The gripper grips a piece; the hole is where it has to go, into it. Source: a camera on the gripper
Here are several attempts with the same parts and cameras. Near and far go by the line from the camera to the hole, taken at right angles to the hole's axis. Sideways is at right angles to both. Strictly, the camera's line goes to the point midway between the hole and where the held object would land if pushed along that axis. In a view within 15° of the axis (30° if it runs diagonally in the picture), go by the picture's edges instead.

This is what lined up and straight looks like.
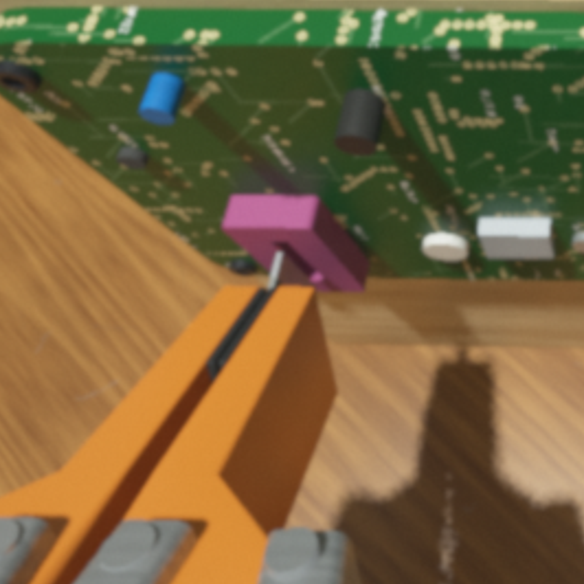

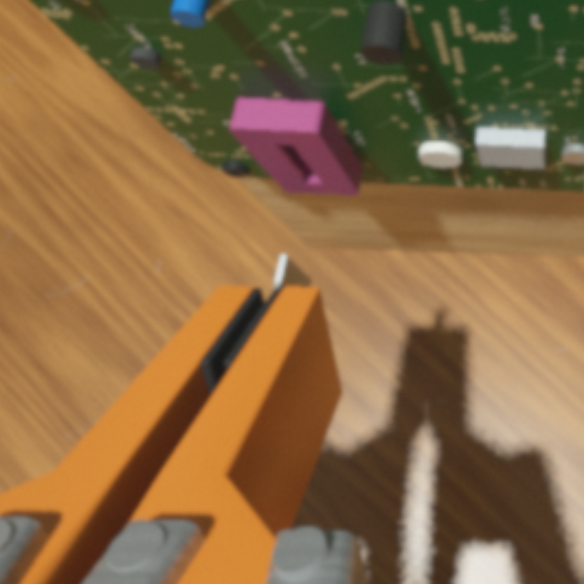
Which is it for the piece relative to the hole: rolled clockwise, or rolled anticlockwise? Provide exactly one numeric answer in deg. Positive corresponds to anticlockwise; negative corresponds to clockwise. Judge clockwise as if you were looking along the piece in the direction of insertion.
-2
